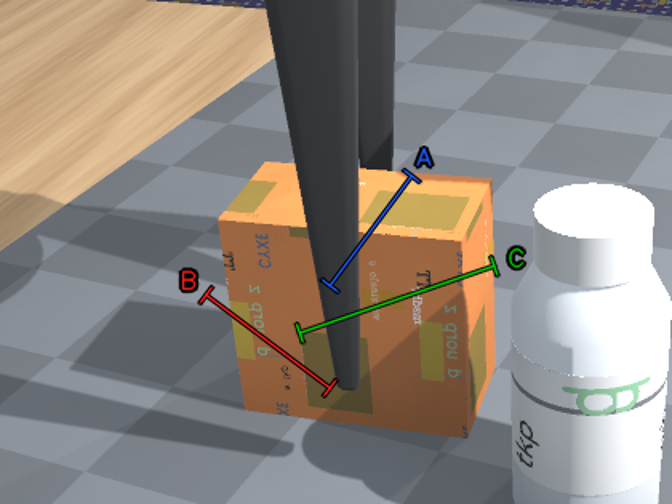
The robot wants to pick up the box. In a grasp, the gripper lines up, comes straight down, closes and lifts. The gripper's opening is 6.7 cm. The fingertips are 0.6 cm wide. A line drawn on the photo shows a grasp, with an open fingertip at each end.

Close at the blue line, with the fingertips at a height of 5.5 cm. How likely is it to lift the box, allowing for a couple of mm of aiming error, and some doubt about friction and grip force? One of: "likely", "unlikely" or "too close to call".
likely
